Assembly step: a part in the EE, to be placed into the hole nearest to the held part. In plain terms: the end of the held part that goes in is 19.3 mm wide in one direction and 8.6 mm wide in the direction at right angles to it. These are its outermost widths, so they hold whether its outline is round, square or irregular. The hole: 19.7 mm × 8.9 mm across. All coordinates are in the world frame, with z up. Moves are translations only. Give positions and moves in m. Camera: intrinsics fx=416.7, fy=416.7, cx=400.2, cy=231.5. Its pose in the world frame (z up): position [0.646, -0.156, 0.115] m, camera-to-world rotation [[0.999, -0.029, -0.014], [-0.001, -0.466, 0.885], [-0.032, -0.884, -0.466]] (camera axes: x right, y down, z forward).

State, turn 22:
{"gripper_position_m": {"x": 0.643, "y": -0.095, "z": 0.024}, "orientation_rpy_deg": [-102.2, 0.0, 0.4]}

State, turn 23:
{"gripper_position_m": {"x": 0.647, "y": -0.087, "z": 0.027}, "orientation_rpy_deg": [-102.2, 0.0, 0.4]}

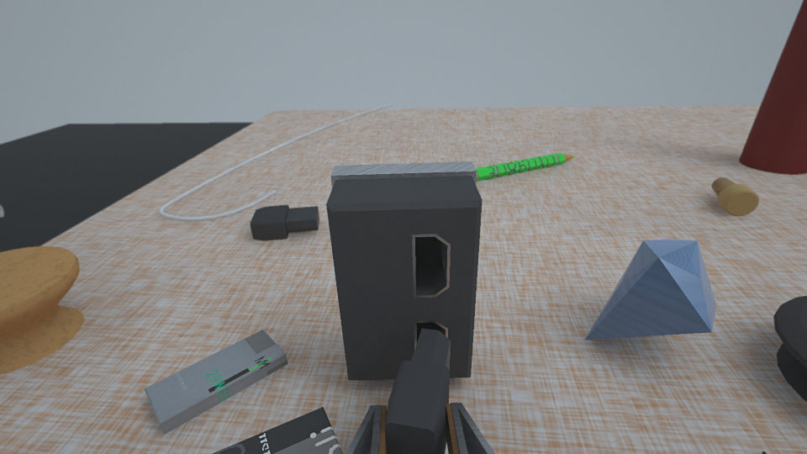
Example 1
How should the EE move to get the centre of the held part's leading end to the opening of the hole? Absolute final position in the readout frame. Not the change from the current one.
{"x": 0.646, "y": -0.081, "z": 0.025}
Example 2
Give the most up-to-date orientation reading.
[-102.2, 0.0, 0.4]
